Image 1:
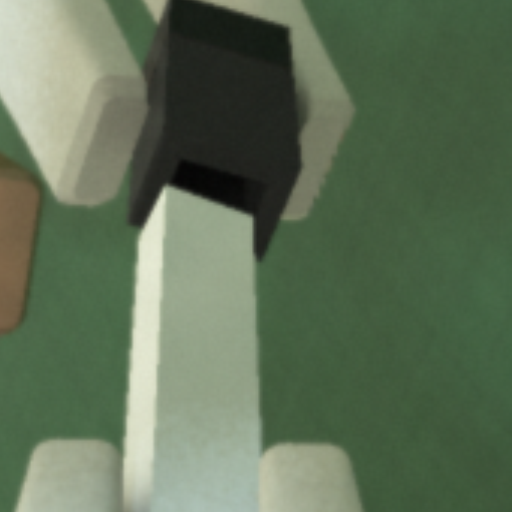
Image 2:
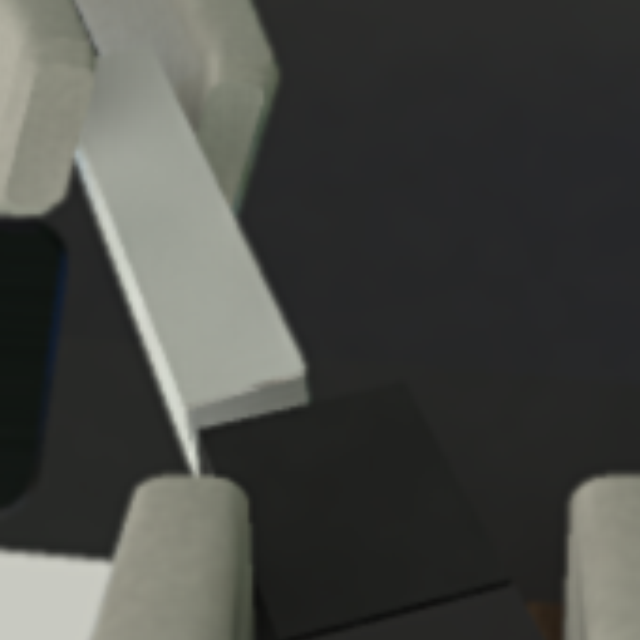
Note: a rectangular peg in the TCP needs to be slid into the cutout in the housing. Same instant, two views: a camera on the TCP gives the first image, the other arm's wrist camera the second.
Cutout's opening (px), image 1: [213, 199]
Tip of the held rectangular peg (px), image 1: [195, 225]
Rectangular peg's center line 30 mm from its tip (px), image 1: [191, 497]
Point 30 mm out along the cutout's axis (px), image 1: [213, 452]
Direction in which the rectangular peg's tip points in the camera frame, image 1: [0.02, -0.45, 0.89]
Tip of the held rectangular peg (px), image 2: [251, 425]
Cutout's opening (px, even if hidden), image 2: [302, 470]
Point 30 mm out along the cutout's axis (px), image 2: [176, 188]
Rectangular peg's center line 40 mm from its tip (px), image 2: [108, 89]
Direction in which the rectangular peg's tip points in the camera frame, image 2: [0.33, 0.41, -0.85]
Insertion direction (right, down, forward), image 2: [0.33, 0.41, -0.85]
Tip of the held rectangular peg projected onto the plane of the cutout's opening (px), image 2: [275, 481]
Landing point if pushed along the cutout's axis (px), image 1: [196, 190]
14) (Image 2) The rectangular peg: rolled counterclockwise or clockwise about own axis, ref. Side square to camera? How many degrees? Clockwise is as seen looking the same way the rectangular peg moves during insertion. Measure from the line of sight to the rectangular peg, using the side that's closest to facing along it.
Counterclockwise, 11°
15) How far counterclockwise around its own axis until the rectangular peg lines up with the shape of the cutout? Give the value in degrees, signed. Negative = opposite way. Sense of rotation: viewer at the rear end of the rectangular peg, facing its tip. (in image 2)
5
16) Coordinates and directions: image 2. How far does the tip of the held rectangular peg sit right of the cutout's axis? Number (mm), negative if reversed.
-1.6
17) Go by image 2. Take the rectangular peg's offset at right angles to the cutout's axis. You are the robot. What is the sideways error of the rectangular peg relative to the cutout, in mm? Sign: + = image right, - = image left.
-1.6 mm
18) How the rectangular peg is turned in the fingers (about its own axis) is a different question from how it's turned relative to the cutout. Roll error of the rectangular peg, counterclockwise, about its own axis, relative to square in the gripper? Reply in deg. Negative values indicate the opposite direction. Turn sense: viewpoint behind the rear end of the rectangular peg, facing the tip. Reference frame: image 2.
-22
